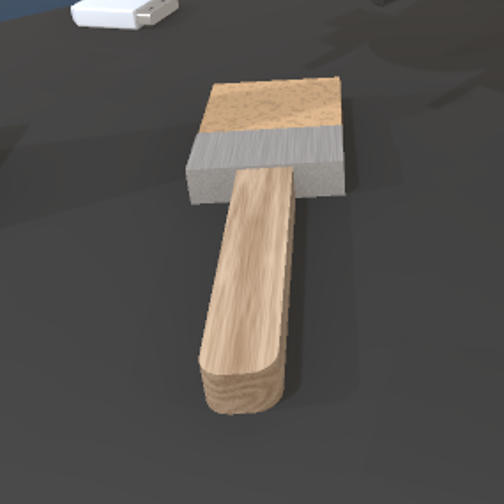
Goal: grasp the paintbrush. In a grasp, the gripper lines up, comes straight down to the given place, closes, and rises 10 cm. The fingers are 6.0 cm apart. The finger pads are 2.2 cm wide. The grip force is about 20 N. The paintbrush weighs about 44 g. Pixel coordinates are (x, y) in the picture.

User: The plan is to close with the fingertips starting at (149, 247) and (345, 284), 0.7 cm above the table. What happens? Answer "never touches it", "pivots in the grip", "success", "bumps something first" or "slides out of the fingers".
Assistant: success
